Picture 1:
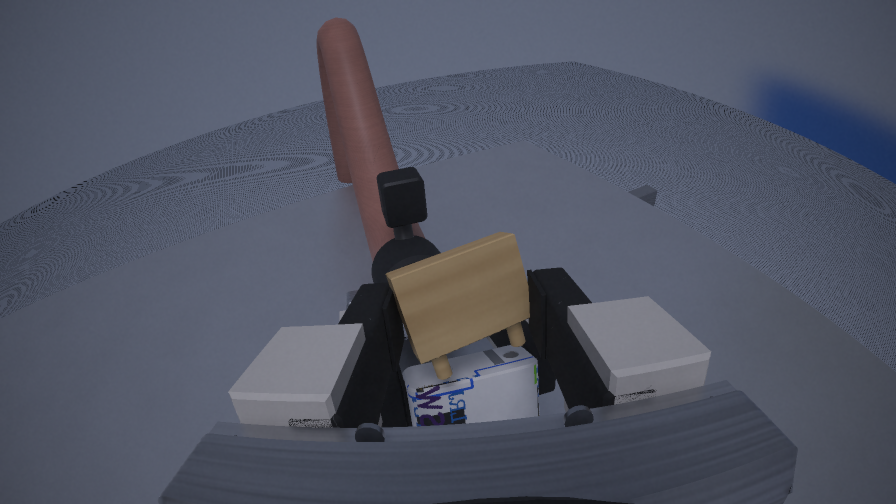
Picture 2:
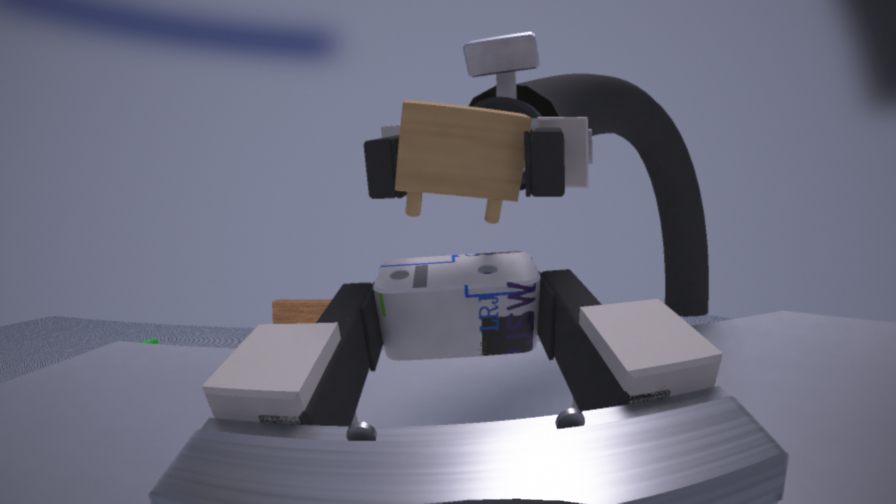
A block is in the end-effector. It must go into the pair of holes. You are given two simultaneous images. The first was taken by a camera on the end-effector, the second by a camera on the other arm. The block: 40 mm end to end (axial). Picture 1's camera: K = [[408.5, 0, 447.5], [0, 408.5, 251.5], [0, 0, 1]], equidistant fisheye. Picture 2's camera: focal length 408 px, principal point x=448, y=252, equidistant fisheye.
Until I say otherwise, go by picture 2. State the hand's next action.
Tilt the block's rear end 11° to the left, pivoting on its leading end. Twist it 3° clockwise, as seen from its rear end. Shift the block 4.4 mm to the left and 20.8 mm toward the viewer. Then push it straight in.
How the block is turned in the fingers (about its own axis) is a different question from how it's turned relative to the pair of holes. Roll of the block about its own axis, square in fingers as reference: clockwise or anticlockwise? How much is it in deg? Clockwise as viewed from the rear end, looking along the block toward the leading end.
anticlockwise, 18°
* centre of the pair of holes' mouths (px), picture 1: x=478, y=362
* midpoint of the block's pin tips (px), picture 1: x=482, y=360
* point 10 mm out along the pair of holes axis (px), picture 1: x=475, y=339
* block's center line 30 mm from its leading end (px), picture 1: x=458, y=281
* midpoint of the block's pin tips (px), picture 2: x=452, y=218
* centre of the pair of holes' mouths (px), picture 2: x=443, y=271
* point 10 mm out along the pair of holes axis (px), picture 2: x=441, y=243
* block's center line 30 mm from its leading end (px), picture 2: x=463, y=136
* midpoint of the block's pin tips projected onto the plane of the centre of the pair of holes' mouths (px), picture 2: x=454, y=245
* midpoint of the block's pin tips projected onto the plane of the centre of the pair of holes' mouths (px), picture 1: x=485, y=386
